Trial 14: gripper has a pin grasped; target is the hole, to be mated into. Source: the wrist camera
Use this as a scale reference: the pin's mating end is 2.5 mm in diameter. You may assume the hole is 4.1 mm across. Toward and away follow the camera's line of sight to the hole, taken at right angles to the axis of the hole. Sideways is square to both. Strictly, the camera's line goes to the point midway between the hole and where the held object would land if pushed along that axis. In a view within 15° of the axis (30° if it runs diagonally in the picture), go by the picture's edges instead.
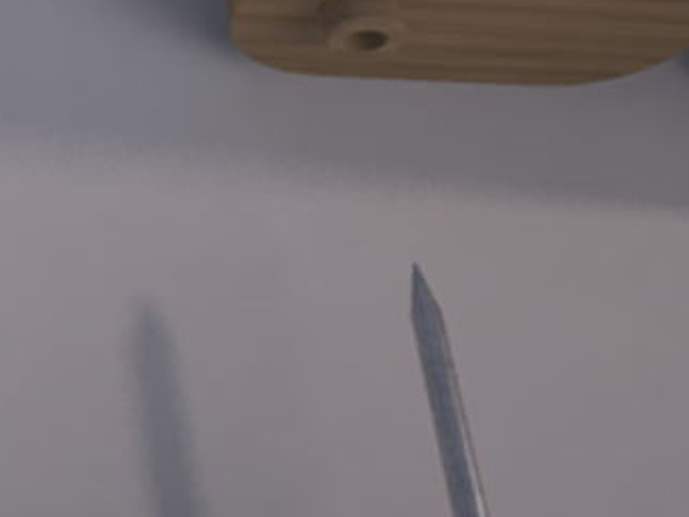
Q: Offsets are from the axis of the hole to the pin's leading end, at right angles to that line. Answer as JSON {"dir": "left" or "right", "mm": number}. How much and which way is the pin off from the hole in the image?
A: {"dir": "left", "mm": 0.6}
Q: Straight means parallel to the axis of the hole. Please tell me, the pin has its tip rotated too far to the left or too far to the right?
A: Too far to the right.
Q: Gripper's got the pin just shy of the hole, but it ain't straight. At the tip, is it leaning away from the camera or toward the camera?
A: Toward
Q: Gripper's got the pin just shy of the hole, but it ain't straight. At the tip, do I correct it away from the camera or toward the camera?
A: Away
